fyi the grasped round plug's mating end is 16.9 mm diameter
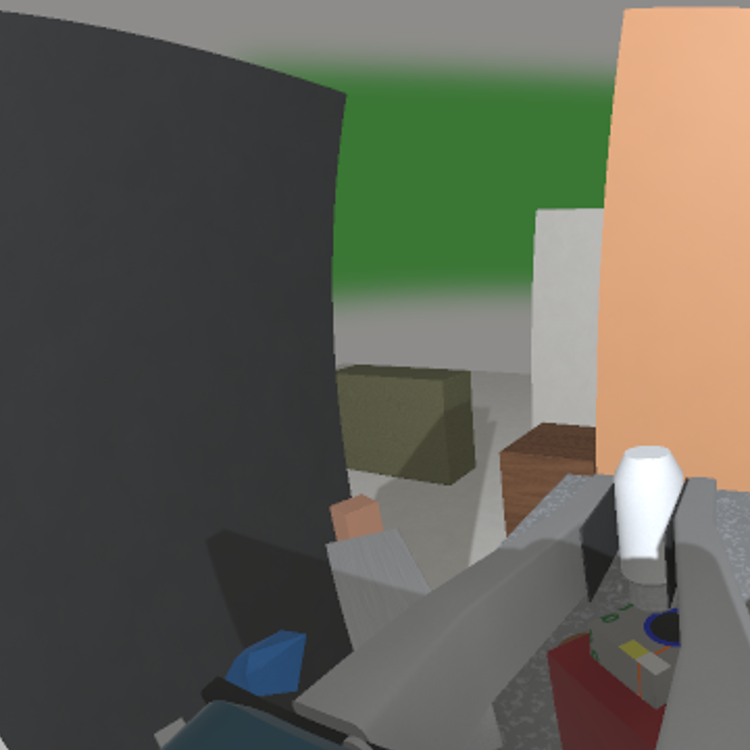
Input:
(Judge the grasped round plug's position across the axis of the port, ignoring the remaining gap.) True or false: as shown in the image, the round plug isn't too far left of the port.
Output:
False
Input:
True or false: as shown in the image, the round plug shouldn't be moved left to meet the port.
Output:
True
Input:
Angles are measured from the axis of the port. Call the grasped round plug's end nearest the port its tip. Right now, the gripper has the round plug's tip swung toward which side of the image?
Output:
Right
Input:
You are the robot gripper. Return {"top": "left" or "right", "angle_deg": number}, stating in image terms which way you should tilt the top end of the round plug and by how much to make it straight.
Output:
{"top": "right", "angle_deg": 4}
